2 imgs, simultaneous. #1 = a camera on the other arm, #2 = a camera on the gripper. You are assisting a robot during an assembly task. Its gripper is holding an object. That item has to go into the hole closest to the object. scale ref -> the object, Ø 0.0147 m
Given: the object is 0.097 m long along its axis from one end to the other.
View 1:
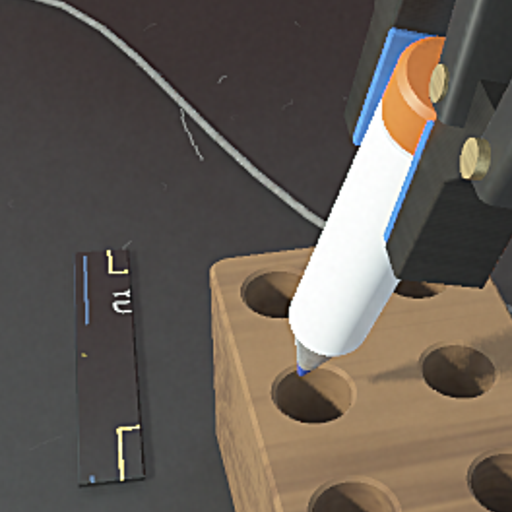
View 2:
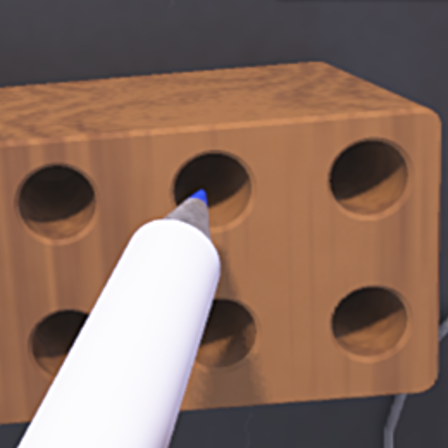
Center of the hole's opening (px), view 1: (314, 392)
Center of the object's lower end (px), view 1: (301, 372)
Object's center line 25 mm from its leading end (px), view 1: (329, 318)
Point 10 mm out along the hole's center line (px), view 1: (315, 357)
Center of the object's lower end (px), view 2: (201, 194)
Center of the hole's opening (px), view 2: (213, 192)
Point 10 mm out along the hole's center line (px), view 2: (225, 209)
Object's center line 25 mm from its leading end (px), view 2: (173, 261)
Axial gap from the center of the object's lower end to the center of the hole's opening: 11.3 mm
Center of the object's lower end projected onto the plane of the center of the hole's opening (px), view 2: (189, 175)
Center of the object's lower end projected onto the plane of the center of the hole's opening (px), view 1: (300, 411)

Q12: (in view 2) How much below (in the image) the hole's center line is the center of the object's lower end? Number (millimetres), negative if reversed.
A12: -3.6

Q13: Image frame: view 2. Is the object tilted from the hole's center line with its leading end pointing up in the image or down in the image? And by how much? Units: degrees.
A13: 7° up

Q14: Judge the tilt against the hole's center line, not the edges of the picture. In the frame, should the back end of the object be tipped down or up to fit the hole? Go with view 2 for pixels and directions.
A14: up

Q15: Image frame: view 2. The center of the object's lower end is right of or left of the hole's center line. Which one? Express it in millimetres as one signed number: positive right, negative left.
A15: -5.0

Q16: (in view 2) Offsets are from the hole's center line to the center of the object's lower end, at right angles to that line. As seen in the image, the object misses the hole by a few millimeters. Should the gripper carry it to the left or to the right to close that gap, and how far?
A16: To the right, 5.0 mm

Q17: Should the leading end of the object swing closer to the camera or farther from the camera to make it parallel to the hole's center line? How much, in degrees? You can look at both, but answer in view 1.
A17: 21° closer
